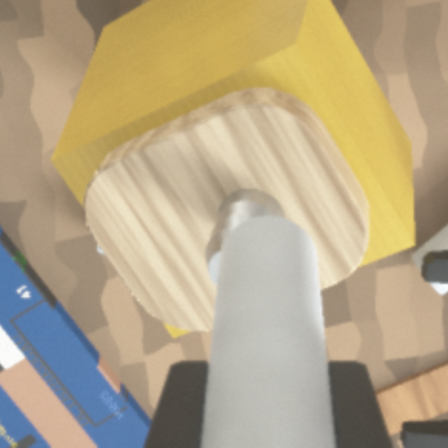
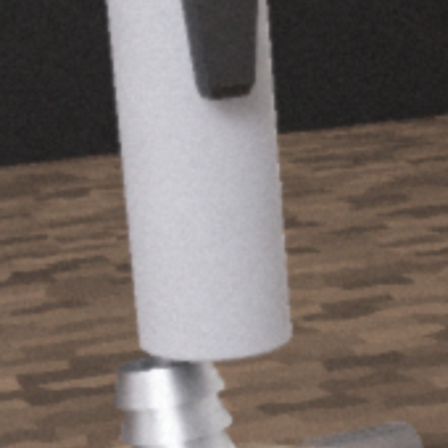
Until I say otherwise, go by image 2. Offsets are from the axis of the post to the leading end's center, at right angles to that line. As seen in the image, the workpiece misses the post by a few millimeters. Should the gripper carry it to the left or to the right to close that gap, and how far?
To the left, 6 mm
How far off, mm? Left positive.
-6 mm
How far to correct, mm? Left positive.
6 mm
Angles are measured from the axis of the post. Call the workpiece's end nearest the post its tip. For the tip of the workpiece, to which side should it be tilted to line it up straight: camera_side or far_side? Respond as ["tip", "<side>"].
["tip", "camera_side"]
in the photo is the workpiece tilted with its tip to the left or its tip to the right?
left
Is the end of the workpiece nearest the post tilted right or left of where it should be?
left
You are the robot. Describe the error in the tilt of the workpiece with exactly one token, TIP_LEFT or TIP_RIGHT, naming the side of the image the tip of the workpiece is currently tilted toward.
TIP_LEFT
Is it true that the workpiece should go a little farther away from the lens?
Yes
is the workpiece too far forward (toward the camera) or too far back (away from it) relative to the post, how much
too far forward, 4 mm
